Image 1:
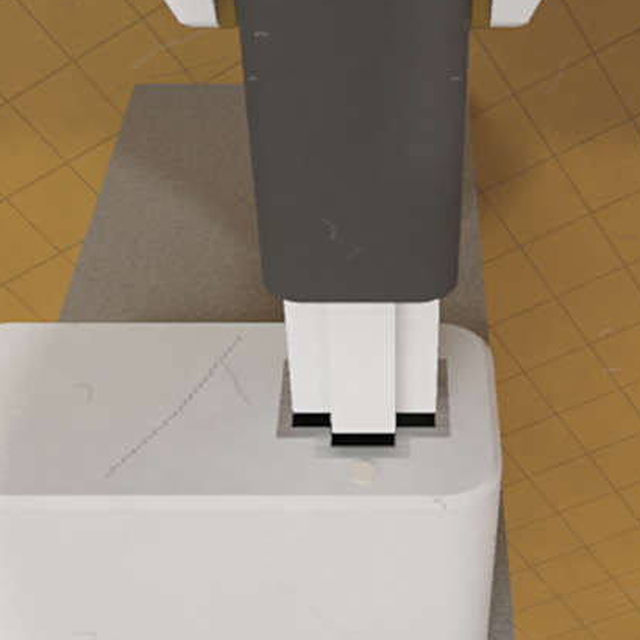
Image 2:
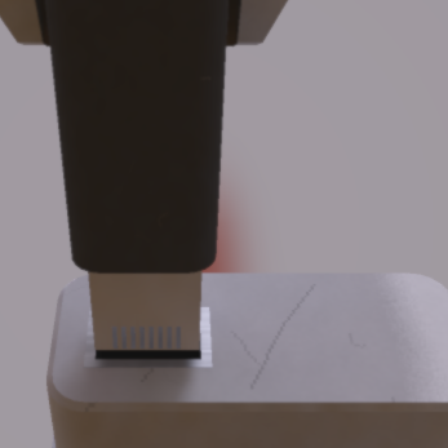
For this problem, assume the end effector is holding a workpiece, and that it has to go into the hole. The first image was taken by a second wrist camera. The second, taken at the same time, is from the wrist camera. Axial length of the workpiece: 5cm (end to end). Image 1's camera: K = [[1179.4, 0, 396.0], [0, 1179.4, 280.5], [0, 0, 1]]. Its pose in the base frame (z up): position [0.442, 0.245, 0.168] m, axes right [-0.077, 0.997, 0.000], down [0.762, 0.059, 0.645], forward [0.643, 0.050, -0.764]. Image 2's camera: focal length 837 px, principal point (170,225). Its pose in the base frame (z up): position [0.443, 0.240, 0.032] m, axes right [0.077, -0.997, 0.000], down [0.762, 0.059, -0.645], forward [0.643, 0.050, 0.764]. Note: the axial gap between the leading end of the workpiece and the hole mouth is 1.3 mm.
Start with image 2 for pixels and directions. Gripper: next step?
It's lined up and straight, so push it straight in.
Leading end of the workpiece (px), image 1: (365,385)
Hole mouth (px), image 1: (364,397)
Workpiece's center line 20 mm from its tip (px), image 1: (360,192)
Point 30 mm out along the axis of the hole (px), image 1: (356,89)
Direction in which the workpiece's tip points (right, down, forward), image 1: [0.00, 0.76, 0.65]
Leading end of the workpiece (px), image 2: (147,329)
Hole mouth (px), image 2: (148,336)
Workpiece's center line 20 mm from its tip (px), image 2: (144,190)
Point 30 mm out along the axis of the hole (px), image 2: (143,115)
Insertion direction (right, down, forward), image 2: [0.00, 0.76, 0.65]
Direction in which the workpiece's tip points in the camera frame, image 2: [0.00, 0.76, 0.64]
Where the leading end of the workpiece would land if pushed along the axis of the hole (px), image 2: (148,337)
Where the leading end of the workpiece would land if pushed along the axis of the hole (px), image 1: (365,396)
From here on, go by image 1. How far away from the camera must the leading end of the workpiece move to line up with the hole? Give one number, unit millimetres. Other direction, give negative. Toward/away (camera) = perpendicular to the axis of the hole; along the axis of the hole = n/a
-0.1
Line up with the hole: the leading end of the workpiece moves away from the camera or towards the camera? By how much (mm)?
0.1 mm towards
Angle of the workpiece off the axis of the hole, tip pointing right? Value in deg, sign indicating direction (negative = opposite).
0
